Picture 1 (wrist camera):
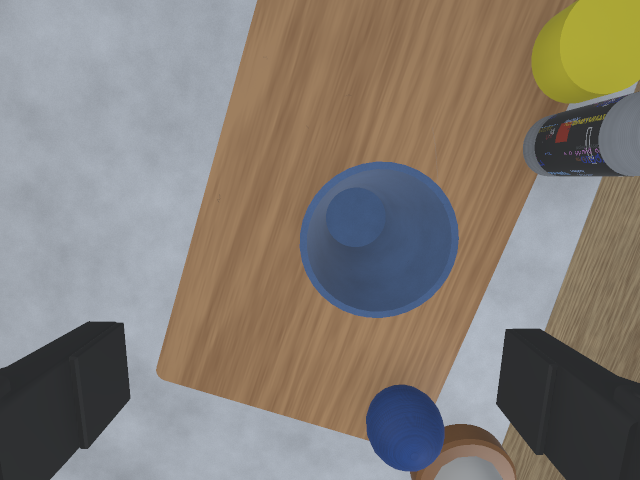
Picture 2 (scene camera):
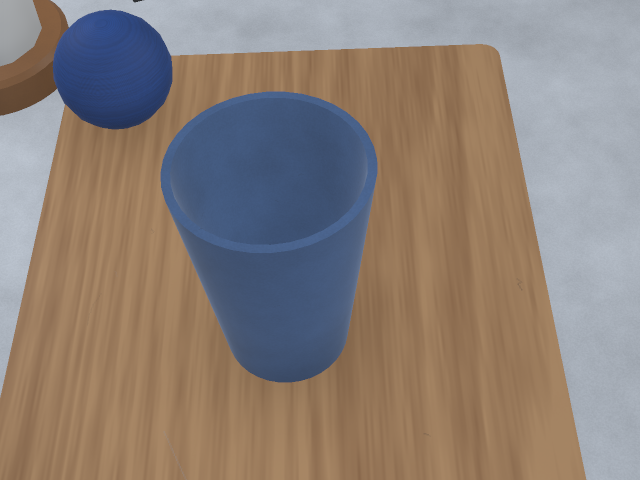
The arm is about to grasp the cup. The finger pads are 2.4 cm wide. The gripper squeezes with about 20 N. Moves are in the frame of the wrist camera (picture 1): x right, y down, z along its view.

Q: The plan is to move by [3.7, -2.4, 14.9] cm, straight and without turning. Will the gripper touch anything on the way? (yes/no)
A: no
